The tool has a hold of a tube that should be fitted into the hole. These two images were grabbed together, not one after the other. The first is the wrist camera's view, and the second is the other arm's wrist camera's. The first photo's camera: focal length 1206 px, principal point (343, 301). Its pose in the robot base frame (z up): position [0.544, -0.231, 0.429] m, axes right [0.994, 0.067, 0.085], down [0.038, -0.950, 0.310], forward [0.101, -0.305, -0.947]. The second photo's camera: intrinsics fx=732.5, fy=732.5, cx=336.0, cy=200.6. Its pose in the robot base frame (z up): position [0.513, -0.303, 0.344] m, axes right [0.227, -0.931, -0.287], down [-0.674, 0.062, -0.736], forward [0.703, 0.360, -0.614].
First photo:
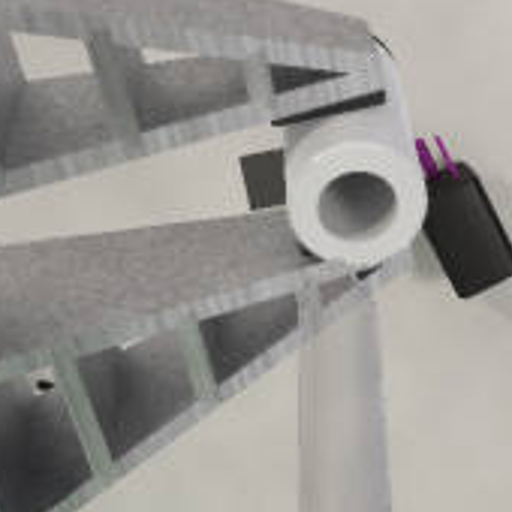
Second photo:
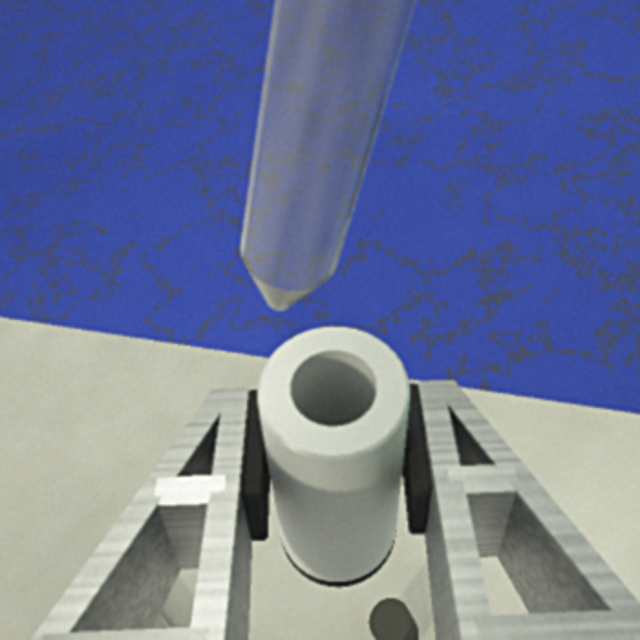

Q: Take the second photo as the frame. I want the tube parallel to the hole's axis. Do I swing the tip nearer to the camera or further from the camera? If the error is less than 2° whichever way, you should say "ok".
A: nearer
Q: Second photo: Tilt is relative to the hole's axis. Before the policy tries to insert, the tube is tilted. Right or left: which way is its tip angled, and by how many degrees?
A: Left, 11.1 degrees
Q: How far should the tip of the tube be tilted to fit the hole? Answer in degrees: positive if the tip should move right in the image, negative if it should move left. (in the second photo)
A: +11.1°
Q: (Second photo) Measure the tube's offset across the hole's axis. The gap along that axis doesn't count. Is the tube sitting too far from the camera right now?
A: No
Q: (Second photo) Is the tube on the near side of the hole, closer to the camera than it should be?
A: Yes
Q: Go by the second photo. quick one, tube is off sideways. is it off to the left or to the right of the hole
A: to the left
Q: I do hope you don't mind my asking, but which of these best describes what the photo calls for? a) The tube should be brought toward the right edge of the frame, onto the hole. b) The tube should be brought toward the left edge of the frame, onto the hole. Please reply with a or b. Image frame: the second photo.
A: a
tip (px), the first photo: (336, 264)
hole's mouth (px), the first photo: (357, 207)
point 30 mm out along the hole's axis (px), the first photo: (376, 337)
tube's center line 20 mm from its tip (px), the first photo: (341, 395)
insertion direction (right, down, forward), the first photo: [-0.06, -0.56, 0.82]
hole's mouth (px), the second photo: (333, 386)
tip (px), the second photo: (278, 301)
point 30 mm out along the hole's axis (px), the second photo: (327, 217)
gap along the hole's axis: 21.4 mm
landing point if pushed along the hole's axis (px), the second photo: (291, 411)
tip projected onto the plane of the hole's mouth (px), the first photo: (327, 177)
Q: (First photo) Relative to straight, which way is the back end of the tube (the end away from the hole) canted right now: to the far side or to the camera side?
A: Far side
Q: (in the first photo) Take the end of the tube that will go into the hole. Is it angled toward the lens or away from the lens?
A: Toward the lens
